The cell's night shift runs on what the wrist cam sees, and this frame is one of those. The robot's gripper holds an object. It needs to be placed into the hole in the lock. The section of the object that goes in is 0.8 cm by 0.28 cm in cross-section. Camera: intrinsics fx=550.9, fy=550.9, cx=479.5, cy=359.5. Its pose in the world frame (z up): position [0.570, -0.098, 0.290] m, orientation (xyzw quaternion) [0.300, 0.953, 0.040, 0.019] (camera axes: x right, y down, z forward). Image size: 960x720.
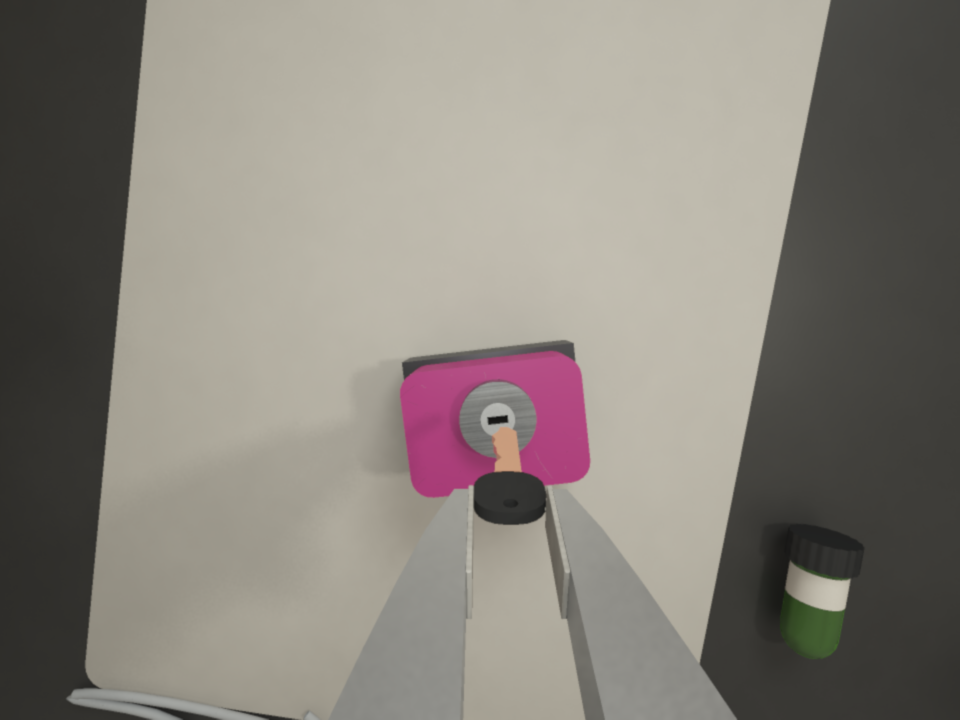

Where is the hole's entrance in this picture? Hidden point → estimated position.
(497, 420)
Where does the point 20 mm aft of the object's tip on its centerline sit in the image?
(506, 461)
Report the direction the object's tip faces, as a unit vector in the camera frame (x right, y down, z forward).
[0.00, -0.34, 0.94]
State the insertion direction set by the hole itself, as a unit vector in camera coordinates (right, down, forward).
[0.01, -0.09, 1.00]
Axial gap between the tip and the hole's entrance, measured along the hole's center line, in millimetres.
Unclear when looking along the axis: roughly 19 to 43 mm. A side view would help.
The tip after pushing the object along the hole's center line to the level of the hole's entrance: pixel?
(500, 410)
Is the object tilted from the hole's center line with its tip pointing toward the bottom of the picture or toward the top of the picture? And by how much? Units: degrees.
15.0° up
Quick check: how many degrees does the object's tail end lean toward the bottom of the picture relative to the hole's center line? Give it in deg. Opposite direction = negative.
15.0
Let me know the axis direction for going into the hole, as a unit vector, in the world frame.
[0.00, 0.00, -1.00]
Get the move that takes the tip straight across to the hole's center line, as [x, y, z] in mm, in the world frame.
[3.2, 2.5, 0.0]
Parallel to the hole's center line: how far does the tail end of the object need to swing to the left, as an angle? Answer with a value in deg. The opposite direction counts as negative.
0.7
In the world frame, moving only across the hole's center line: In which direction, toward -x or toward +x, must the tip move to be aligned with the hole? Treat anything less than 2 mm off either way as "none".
+x
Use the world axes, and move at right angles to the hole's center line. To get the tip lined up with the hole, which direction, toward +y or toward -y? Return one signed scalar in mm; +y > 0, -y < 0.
2
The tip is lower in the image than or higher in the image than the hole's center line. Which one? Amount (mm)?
4 mm higher
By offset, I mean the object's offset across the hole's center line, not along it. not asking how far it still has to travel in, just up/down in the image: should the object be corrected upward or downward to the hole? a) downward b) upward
a
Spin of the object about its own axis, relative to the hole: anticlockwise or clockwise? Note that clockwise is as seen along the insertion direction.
clockwise
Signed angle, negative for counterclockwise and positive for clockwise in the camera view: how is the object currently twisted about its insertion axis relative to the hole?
6.7°
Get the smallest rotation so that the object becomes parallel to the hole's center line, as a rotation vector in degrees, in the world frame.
[13, -8, 0]
